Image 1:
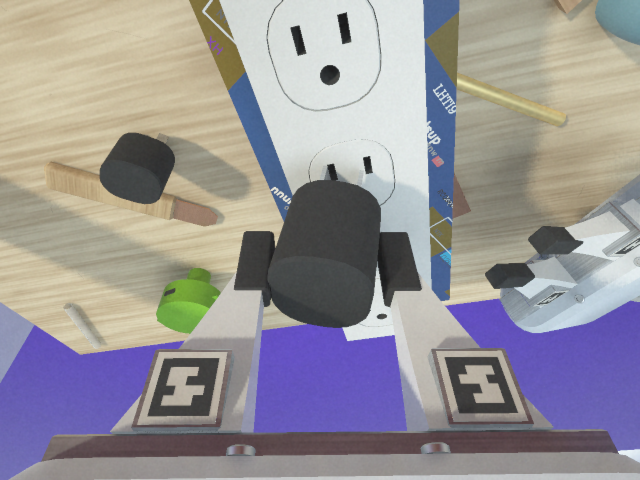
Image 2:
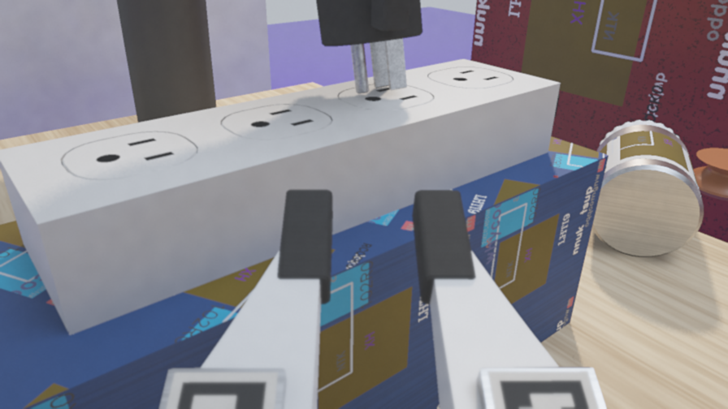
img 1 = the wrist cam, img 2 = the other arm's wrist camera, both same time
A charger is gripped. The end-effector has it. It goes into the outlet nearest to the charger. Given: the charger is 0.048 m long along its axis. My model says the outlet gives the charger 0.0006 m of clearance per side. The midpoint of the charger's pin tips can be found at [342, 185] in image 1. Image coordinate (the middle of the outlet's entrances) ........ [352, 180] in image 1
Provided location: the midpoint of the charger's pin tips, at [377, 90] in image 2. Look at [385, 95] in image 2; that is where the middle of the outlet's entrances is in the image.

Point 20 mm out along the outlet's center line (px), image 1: [357, 217]
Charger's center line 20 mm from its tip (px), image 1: [334, 225]
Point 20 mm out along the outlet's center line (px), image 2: [387, 38]
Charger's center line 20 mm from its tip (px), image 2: [371, 32]
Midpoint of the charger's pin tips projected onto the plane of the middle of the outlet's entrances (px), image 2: [377, 93]
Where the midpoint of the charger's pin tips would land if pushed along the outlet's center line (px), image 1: [341, 183]
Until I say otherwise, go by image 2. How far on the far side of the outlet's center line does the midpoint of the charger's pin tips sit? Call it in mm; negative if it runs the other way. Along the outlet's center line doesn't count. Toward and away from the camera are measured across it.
+2.8
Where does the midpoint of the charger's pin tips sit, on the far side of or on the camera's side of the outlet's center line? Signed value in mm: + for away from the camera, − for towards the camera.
+2.8
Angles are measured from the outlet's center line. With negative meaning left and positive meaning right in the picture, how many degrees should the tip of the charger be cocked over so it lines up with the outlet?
-8°
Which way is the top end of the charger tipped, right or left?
It's tipped left.
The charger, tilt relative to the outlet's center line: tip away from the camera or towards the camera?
Towards
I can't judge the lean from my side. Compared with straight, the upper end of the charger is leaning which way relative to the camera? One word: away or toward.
away
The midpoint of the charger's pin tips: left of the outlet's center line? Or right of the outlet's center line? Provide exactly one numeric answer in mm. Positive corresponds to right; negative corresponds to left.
-3.0
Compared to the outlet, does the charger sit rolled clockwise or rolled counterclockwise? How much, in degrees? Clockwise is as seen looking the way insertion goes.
15° clockwise
